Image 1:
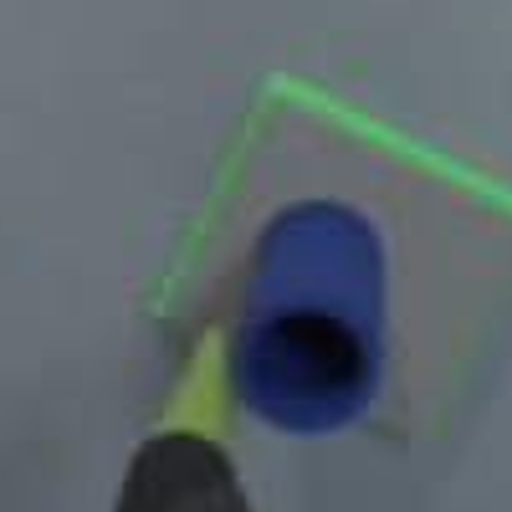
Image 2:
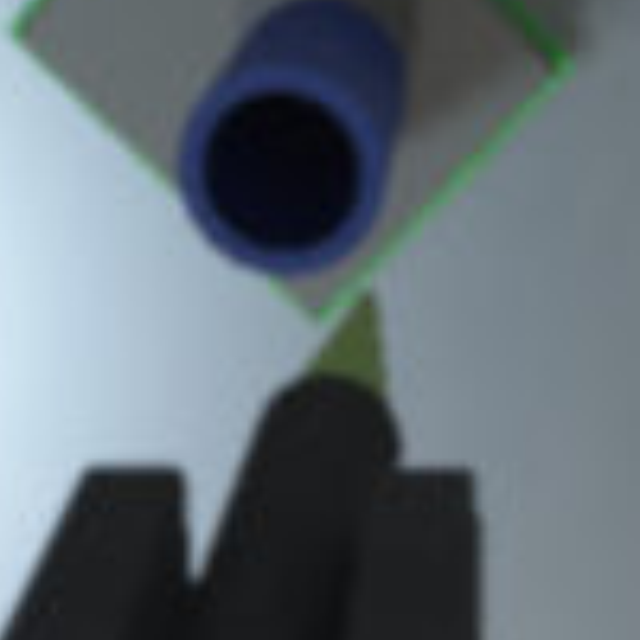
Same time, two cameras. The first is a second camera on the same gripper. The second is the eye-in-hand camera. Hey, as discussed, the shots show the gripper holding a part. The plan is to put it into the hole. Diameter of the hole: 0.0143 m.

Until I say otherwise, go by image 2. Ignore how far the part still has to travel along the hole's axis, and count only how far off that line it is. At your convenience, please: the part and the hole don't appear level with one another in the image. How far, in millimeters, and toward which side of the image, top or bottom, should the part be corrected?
Toward the top, 9.4 mm
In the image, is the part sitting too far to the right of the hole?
Yes
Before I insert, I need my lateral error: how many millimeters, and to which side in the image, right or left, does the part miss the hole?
7.9 mm, right
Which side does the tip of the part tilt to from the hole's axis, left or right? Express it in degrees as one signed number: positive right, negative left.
1
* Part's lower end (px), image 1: x=215, y=333
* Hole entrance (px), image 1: x=306, y=364
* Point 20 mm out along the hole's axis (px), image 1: x=298, y=428
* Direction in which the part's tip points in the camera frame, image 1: [0.02, -0.36, 0.93]
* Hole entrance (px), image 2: x=281, y=172
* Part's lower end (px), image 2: x=368, y=301
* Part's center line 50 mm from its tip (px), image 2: x=315, y=489
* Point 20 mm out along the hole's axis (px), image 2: x=257, y=225
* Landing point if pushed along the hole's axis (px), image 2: x=373, y=279
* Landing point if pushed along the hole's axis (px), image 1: x=220, y=312
